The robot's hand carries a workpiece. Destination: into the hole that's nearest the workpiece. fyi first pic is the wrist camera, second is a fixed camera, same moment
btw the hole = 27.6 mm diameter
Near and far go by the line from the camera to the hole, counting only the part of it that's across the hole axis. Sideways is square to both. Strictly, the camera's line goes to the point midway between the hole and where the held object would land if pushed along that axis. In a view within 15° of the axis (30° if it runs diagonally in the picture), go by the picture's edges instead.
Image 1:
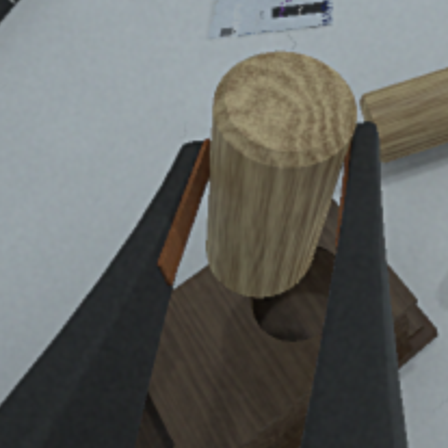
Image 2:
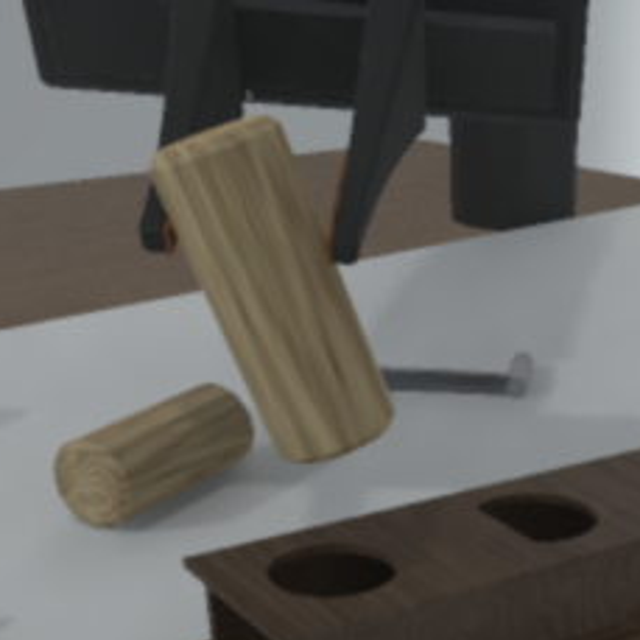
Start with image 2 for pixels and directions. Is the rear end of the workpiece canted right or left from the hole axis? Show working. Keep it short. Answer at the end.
Tip at (340, 440)
50 mm back along its center line: (237, 198)
If it were straight, that would be at (325, 185)
The difference has a component of 89.6 px left
At about 5.48 px/mm, that's 89.6 / 5.48 = 16.4 mm
Its rear end leans asin(16.4 / 50) = 19° that way, so its tip points right
Answer: Left
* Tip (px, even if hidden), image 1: (260, 248)
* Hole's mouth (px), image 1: (298, 290)
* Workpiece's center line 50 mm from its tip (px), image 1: (281, 136)
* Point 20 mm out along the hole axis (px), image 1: (282, 261)
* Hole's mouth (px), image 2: (332, 569)
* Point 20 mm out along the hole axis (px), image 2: (326, 482)
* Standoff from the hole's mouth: 29.2 mm
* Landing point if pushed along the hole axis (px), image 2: (347, 569)
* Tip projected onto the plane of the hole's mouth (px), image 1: (287, 292)
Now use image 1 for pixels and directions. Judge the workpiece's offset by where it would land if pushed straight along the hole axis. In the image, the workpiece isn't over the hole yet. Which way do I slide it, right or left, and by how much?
Right, 2.9 mm
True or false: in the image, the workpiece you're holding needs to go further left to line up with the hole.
False
